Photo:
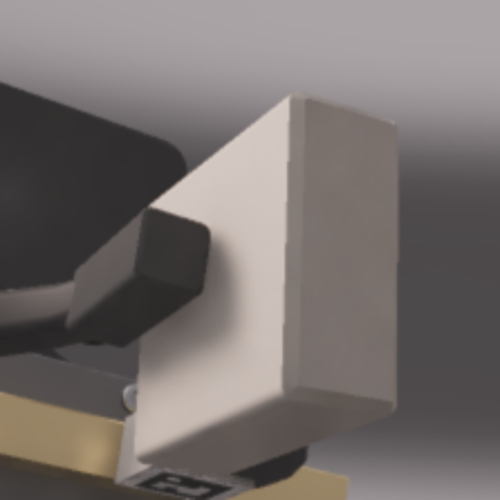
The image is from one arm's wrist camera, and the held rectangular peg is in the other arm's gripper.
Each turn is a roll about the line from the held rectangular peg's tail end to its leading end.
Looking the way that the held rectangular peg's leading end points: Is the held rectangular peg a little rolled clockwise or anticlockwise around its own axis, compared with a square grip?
clockwise
